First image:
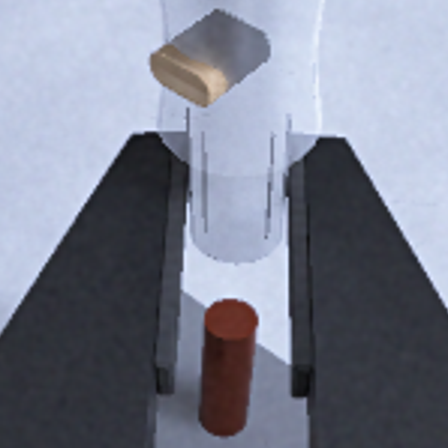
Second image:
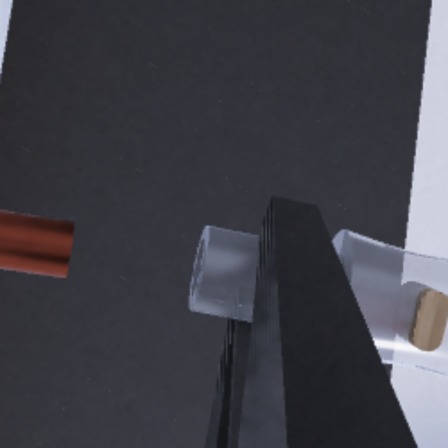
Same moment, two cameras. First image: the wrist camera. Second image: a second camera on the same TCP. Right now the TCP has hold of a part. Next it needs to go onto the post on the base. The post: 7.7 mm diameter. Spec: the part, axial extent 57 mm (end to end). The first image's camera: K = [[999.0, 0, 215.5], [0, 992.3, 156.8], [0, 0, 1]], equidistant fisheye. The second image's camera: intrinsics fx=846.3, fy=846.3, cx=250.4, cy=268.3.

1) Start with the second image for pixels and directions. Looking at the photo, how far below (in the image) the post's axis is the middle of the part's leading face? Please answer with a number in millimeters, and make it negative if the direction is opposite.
-0.3
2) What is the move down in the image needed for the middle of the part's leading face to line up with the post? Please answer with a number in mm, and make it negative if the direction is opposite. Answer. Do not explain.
0.3
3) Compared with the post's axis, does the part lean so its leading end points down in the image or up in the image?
Up
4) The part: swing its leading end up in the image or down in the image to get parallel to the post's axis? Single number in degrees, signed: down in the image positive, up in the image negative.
2
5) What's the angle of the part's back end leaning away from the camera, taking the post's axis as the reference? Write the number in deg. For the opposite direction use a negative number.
-6
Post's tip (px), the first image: [231, 318]
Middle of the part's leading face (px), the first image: [236, 228]
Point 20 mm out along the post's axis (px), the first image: [239, 215]
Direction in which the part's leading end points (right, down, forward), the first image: [0.00, 0.70, 0.71]
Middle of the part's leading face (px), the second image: [197, 267]
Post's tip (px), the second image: [70, 250]
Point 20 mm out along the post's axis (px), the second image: [214, 272]
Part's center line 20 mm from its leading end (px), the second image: [334, 294]
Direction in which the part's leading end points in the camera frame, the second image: [-0.97, -0.19, -0.15]
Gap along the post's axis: 17.5 mm
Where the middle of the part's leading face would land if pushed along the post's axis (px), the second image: [70, 247]
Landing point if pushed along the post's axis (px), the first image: [229, 317]
